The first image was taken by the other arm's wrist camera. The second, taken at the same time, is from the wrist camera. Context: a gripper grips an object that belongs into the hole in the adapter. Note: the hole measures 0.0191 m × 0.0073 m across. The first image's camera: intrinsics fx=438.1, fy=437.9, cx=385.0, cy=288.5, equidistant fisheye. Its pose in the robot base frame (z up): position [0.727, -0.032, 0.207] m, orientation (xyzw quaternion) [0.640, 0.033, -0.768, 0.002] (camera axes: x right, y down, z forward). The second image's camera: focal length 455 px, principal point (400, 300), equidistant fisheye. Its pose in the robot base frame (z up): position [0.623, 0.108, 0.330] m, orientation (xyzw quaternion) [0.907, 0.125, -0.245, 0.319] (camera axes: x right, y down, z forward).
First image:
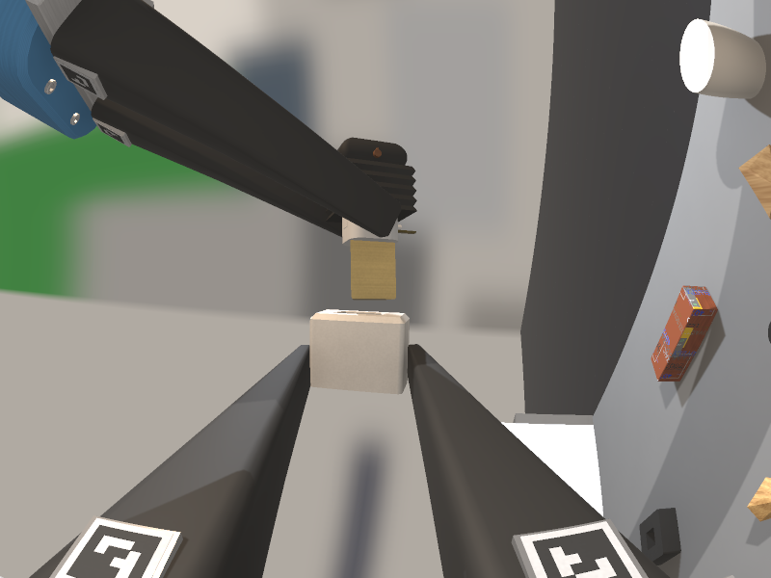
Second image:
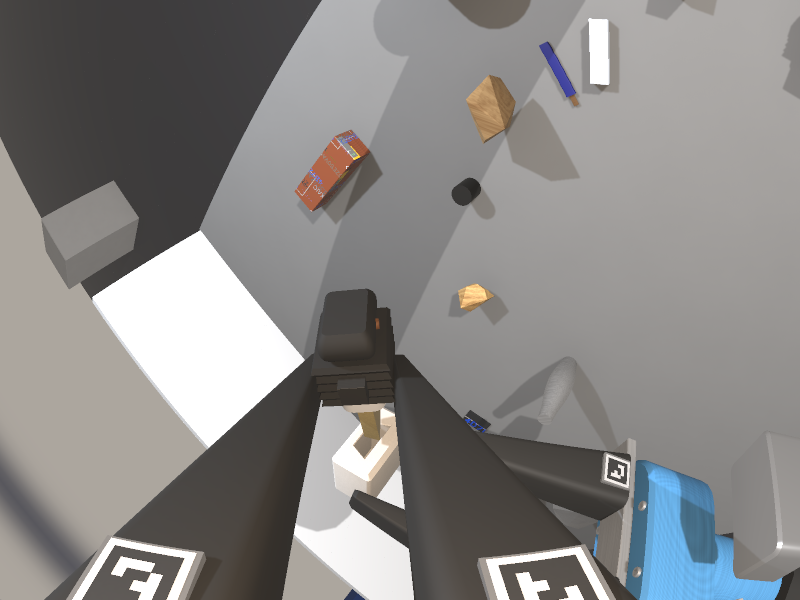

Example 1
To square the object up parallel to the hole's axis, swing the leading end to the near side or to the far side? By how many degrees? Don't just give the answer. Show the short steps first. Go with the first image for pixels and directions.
If it were straight, the object would be seen about 86° from end-on
It's seen about 94° from end-on
Its rear end leans 94 - 86 = 8° to the far side, so its leading end points to the near side
Final answer: Far side, 8°

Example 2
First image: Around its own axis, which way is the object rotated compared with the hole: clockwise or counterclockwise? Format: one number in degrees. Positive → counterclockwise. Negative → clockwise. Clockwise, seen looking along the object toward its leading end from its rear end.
32

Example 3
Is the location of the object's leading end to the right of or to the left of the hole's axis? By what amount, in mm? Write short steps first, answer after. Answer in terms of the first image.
Leading end at (371, 299), hole at (361, 312)
Gap along the axis ≈ 5.1 mm
Pushed straight in, it lands at (370, 312)
Its miss has a component of 9.7 px right
Scale that way ≈ 2.69 px/mm
Offset = 9.7 / 2.69 = 3.6 mm
Final answer: Right, 3.6 mm

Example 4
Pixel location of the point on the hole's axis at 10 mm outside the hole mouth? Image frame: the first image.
(361, 285)

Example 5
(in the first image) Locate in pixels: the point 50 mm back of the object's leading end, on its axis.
(369, 172)

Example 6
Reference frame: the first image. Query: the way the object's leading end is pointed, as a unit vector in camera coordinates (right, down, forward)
[0.02, 0.99, -0.10]

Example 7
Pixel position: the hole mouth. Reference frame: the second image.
(370, 437)

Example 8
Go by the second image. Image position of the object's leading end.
(372, 423)

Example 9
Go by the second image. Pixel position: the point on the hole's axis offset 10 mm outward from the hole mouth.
(370, 424)

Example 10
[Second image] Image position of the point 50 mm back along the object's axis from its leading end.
(351, 336)

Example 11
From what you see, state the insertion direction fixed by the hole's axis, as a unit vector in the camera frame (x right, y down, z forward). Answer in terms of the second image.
[-0.07, 0.76, 0.65]

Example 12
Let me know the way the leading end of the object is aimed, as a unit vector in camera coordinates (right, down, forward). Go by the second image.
[0.10, 0.76, 0.64]

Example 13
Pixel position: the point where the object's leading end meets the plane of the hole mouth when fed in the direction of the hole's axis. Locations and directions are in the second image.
(372, 430)
